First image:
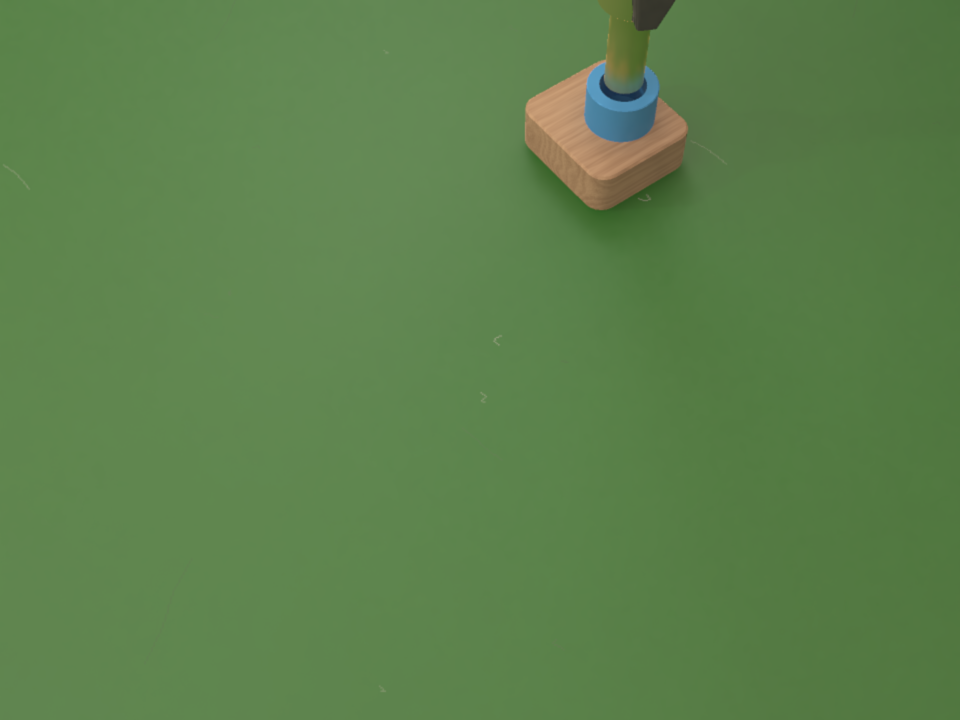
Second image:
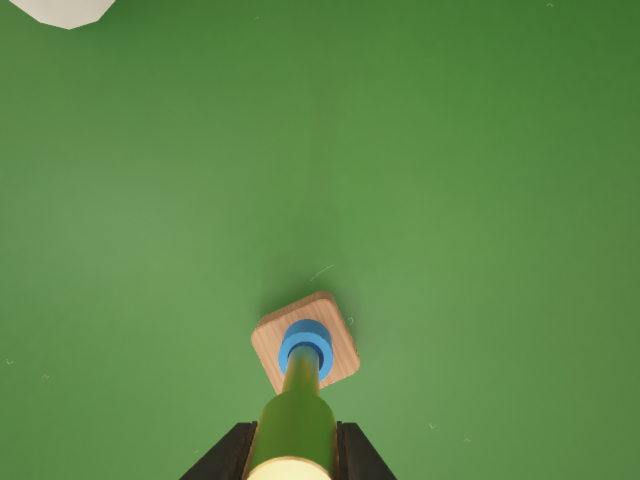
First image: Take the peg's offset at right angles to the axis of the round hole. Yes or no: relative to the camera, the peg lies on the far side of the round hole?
Yes

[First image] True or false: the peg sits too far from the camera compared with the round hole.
True
